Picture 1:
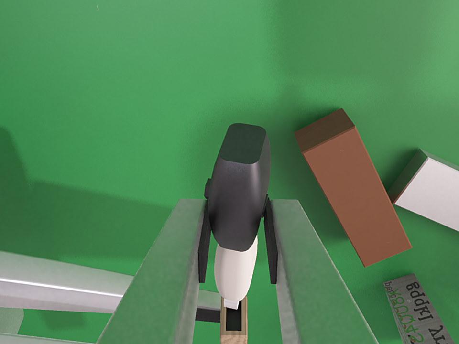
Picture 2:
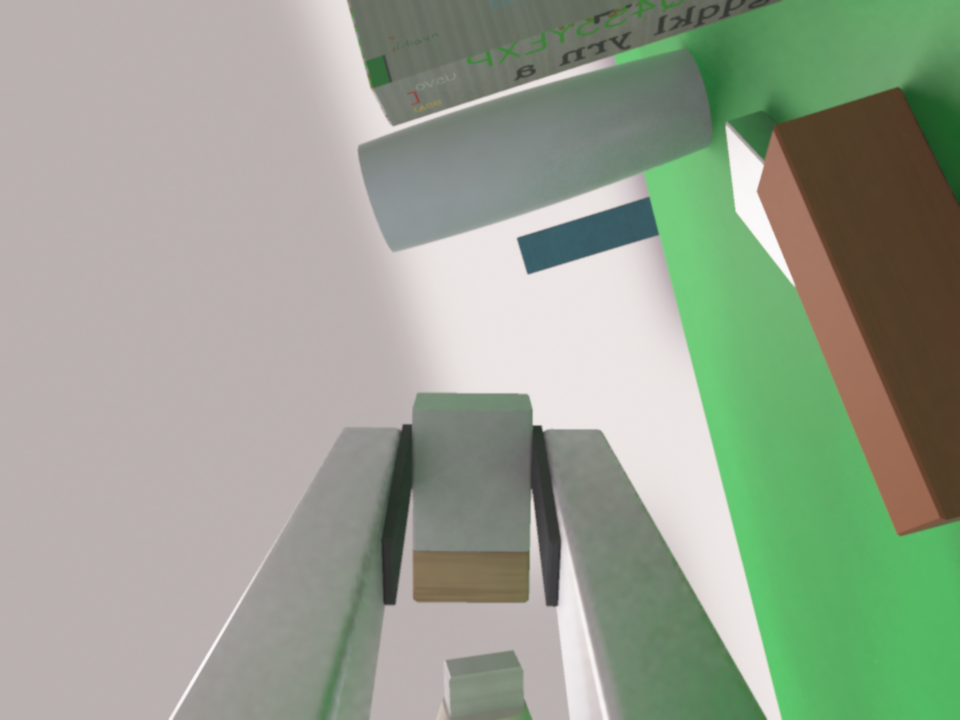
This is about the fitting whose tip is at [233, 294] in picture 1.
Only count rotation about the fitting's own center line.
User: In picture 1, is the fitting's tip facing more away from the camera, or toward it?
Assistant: Away
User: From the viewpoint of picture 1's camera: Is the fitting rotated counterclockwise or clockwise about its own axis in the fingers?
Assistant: Clockwise
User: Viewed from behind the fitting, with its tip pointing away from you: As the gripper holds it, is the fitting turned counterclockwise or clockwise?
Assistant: Clockwise
